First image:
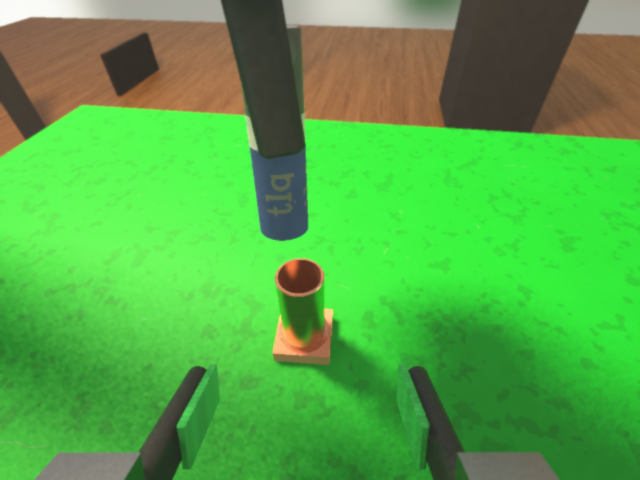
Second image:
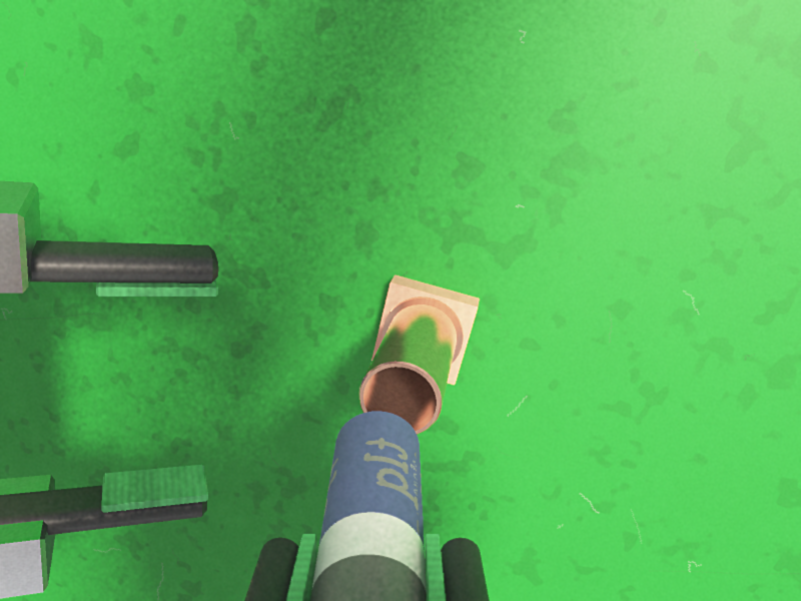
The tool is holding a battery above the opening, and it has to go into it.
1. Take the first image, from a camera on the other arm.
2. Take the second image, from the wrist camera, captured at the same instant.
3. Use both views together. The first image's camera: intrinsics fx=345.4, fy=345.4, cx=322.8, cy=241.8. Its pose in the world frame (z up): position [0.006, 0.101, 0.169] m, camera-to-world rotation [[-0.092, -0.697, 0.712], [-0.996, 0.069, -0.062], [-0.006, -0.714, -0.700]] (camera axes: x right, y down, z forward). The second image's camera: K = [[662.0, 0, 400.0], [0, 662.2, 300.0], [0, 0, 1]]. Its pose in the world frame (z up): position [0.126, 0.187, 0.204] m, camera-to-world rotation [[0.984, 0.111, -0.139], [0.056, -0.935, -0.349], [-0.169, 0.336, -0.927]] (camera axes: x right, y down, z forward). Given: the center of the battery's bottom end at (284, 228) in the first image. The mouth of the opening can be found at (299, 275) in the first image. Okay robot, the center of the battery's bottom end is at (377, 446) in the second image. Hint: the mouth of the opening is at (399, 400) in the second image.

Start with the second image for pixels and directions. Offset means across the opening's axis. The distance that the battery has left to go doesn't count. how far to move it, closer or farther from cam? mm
farther, 4 mm
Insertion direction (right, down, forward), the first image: [0.01, 0.71, 0.70]
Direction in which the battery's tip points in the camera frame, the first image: [0.01, 0.82, 0.57]
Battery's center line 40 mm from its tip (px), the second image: (369, 587)
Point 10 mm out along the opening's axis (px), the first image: (298, 260)
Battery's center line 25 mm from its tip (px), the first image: (279, 165)
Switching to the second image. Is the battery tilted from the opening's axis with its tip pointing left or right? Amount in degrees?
Left, 9.7°
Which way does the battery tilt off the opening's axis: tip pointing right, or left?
Left
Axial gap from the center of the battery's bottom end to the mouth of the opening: 29 mm
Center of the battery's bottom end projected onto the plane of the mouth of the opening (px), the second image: (400, 386)
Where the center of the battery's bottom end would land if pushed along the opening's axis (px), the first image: (290, 276)
